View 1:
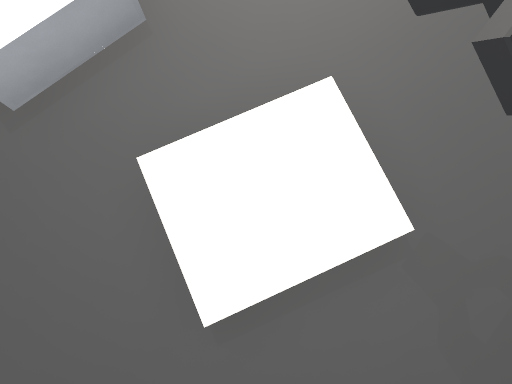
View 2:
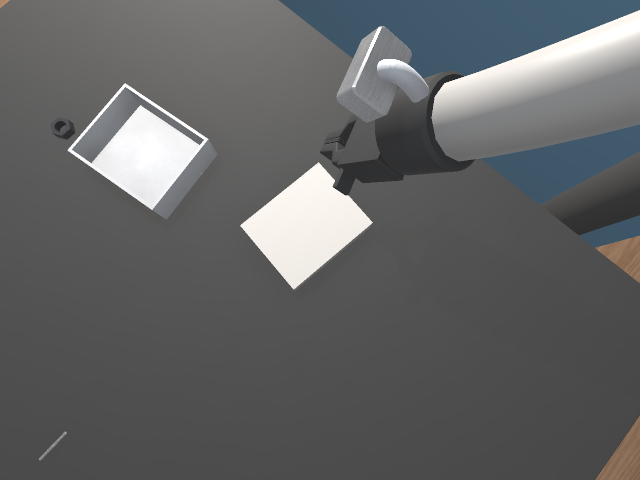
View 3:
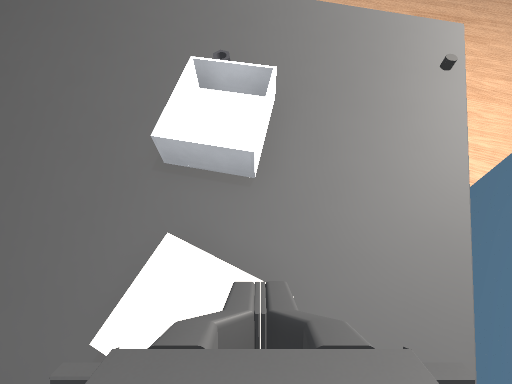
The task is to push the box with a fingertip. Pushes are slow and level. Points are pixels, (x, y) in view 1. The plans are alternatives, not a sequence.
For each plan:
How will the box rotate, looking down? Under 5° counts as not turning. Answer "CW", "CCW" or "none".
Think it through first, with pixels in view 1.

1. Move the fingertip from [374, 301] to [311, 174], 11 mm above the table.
Center of mass: [271, 197]
Looking along the push, its line passes 31 mm right of the center of mass.
Pushing on the right turns it counterclockwise.
Answer: CCW

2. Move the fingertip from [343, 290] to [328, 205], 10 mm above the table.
Center of mass: [271, 197]
Looking along the push, its line passes 36 mm right of the center of mass.
Pushing on the right turns it counterclockwise.
Answer: CCW

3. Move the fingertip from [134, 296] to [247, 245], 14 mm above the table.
Center of mass: [271, 197]
Looking along the push, its line passes 22 mm right of the center of mass.
Pushing on the right turns it counterclockwise.
Answer: CCW
